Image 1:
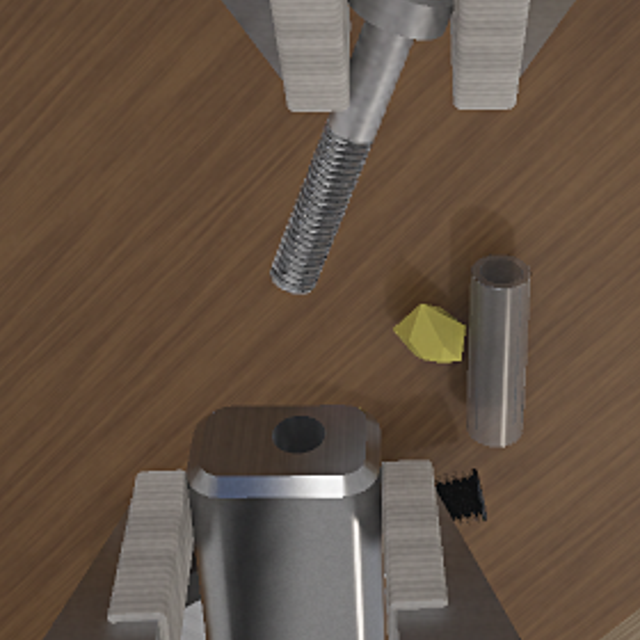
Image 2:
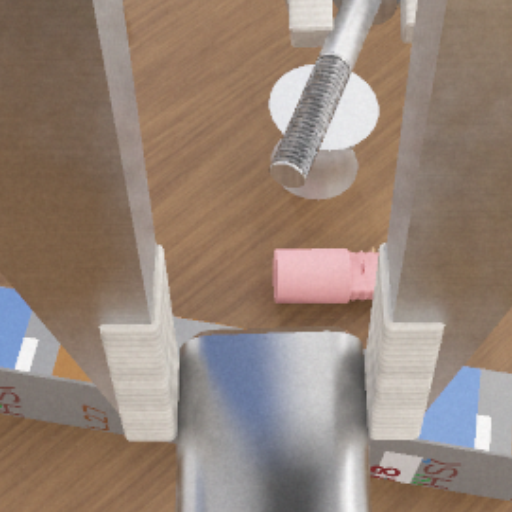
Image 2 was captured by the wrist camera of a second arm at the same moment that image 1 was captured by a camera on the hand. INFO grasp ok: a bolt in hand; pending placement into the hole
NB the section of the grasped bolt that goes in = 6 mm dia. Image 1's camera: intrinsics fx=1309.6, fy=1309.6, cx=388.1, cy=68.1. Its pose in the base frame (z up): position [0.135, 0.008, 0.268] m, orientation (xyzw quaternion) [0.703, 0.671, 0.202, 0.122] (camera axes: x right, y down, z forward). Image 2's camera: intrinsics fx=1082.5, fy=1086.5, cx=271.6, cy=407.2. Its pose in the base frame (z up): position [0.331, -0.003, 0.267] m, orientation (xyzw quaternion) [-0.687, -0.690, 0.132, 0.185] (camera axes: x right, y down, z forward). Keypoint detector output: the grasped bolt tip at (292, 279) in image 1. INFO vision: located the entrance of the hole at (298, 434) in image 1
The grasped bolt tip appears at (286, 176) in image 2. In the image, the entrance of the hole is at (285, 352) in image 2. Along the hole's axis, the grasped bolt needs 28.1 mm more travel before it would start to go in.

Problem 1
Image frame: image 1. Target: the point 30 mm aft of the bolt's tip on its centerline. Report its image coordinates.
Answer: (372, 72)
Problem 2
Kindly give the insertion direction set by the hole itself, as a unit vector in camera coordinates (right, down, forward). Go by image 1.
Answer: [0.02, 0.88, 0.47]
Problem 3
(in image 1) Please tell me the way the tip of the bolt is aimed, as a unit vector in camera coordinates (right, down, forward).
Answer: [-0.33, 0.84, 0.43]
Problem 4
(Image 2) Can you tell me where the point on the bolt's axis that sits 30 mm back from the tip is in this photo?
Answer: (348, 32)
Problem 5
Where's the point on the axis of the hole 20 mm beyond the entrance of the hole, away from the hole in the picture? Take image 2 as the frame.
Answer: (283, 234)
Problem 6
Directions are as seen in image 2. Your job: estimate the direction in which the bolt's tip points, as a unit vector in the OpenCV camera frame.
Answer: [-0.34, 0.86, -0.39]
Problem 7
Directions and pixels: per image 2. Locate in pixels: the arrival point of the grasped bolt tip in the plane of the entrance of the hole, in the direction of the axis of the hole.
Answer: (290, 341)
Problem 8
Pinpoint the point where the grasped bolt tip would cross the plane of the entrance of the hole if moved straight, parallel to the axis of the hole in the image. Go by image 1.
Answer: (302, 452)
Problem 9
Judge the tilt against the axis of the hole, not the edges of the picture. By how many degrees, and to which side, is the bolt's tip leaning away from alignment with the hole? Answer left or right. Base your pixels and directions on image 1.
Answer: 20.3 degrees, left
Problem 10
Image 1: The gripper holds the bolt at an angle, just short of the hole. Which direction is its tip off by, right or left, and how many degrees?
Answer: Left, 20.3 degrees
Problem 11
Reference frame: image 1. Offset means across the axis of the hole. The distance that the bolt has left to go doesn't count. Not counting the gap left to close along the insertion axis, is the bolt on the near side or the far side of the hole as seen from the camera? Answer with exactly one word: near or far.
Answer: near
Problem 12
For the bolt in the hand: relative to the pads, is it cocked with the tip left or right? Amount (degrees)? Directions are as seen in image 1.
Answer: left, 20.4°
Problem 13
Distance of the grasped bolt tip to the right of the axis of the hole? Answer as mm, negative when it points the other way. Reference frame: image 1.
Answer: 0.4
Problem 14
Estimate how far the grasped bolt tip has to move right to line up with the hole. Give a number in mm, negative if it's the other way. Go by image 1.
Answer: -0.4
